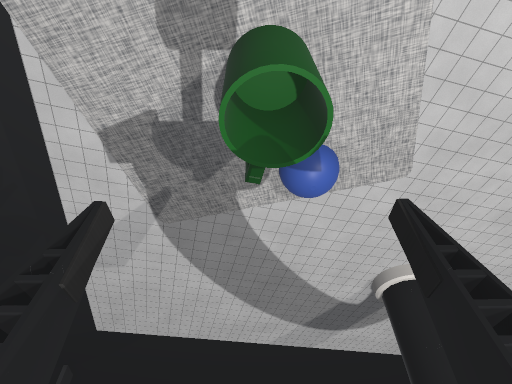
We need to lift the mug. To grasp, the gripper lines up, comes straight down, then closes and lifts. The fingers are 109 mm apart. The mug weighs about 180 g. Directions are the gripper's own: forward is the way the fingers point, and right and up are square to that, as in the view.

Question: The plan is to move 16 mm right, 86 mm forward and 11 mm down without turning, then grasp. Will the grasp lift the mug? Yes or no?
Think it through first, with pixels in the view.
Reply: Open fingertips: (190, 123) and (363, 122)
Their height above the table: 78 mm
Way in: clear.
The fingers overlap it by 4 mm from their tips.
Width at the pads: 69 mm
Once gripped, the pads press on it head-on.
Weight: about 180 g
Center of mass: (269, 98), 5 mm horizontally from the middle of where it's gripped
The pads can hold that.
Answer: Yes
